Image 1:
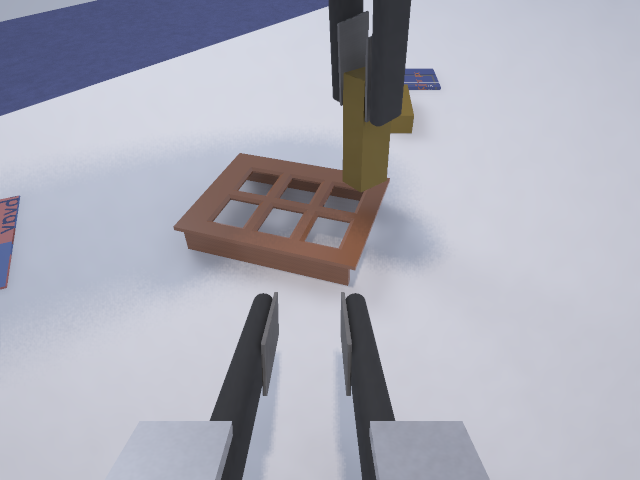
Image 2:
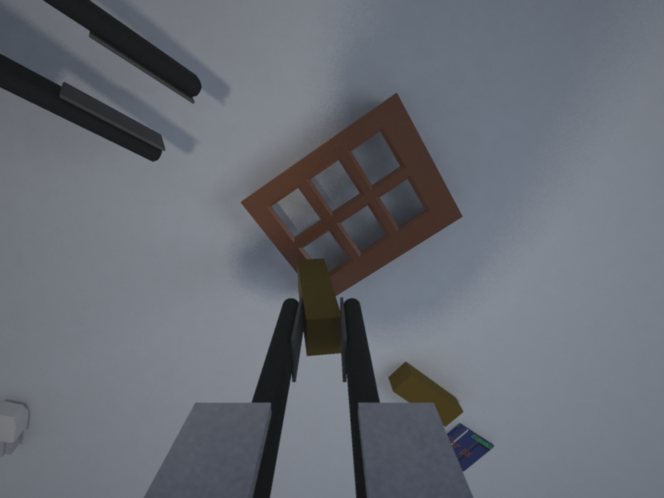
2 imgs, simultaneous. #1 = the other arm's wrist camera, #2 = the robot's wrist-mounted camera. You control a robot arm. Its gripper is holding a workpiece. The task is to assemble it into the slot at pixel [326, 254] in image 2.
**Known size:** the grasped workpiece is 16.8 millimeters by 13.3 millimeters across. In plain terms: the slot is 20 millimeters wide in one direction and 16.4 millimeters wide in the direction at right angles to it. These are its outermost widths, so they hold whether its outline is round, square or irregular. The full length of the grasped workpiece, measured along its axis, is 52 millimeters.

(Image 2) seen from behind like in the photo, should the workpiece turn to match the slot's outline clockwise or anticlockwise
anticlockwise
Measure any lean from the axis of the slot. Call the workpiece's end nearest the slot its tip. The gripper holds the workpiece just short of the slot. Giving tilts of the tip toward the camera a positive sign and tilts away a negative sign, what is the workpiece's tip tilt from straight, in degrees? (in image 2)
+2°
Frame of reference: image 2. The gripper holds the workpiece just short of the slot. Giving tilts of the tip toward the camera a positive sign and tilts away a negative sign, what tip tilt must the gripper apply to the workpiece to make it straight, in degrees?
-2°
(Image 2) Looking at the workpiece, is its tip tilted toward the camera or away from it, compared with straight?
toward
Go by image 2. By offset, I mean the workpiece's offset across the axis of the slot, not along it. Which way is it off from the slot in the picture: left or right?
Left
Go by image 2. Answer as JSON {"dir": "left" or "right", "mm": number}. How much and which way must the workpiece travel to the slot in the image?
{"dir": "right", "mm": 9.4}
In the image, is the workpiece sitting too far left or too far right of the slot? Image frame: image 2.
Left
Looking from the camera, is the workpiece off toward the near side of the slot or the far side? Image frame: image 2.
Far side
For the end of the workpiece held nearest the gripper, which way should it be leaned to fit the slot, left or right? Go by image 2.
left
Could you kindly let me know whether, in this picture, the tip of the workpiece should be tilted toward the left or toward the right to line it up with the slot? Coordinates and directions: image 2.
The tip should be tilted toward the right.
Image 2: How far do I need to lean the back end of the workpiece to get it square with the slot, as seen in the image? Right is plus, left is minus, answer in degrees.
-3°
